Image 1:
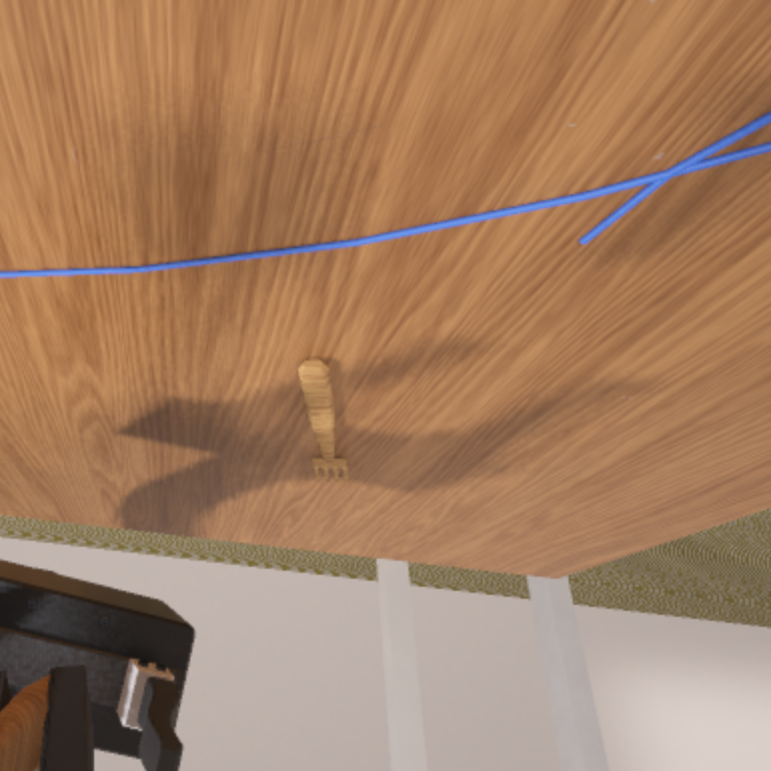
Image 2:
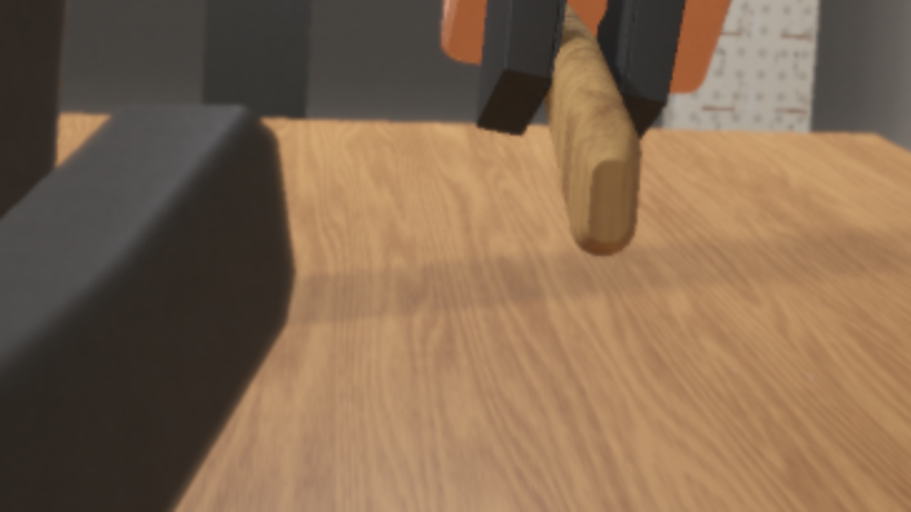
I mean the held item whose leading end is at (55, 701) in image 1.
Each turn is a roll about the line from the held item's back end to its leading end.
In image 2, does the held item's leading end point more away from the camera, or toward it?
toward
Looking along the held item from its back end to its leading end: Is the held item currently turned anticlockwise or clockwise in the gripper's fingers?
clockwise
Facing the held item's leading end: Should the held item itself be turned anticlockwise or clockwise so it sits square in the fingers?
clockwise
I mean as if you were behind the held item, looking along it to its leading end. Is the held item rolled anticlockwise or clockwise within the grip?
clockwise
